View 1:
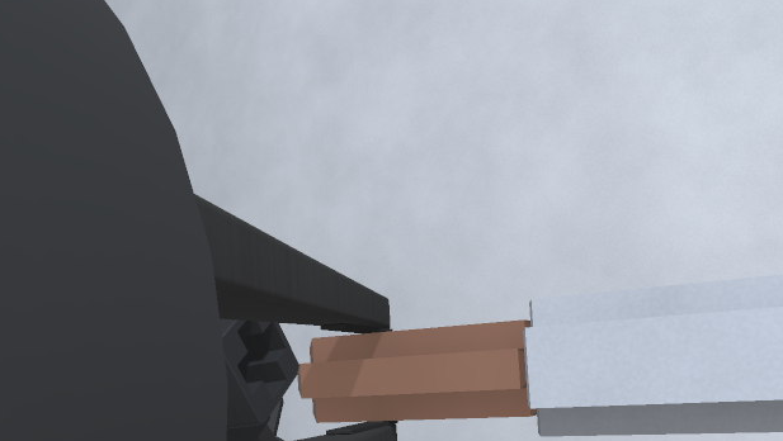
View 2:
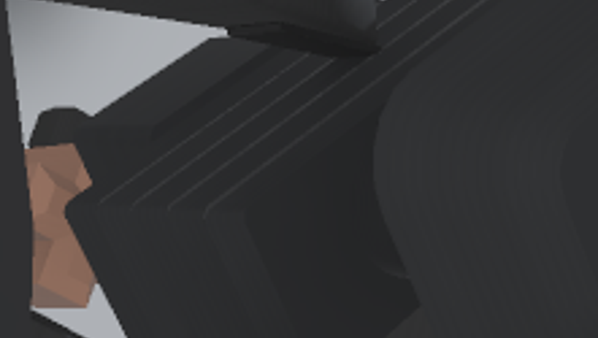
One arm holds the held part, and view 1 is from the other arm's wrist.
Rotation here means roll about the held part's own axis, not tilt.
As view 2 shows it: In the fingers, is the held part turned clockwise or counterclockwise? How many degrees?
counterclockwise, 29 deg
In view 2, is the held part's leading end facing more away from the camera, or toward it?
away
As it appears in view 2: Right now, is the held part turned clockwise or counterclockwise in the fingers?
counterclockwise
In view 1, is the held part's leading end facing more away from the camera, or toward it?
toward
